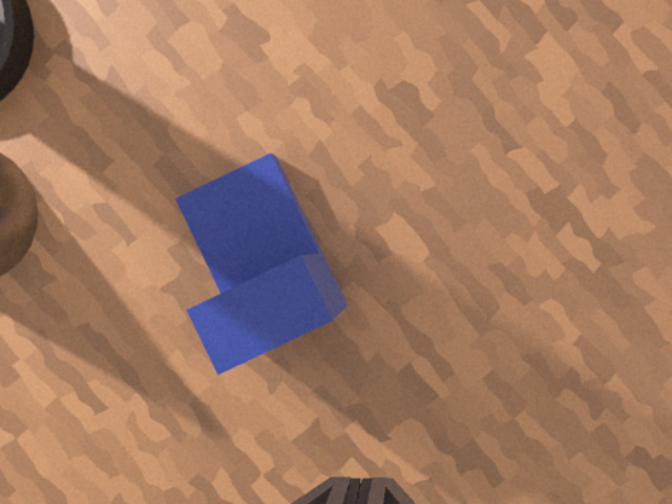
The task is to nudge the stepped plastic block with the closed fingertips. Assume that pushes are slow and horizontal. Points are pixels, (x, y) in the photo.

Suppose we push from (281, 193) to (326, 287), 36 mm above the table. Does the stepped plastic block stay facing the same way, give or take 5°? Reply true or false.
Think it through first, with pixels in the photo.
In the photo, it goes mostly down.
The center of mass is at (268, 283). Projected to the push's height, it's at (263, 284).
The push's line passes right of the center of mass.
Pushing down, right of the center of mass, turns it clockwise.
Answer: false
